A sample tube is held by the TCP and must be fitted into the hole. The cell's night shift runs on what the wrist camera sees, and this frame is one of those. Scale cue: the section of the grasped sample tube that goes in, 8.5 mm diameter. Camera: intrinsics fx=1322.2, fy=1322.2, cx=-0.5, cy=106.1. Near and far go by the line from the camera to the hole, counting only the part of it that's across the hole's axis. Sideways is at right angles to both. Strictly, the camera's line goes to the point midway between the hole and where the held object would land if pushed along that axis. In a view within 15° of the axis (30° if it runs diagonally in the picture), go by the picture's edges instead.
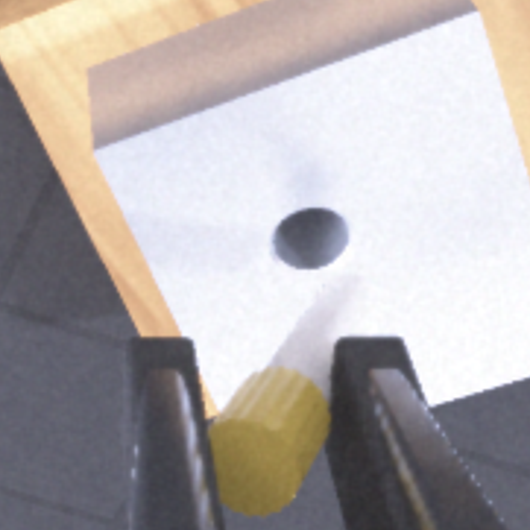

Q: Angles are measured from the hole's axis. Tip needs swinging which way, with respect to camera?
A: Toward the camera.
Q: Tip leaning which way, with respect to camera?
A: Away from the camera.
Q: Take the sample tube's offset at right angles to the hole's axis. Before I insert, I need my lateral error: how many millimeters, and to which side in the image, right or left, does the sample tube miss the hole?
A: 2.7 mm, right
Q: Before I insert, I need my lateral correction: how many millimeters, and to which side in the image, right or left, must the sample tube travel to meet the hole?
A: 2.7 mm, left
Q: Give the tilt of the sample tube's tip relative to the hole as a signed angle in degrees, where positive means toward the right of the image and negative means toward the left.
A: +18°
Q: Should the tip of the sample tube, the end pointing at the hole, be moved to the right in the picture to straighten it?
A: No
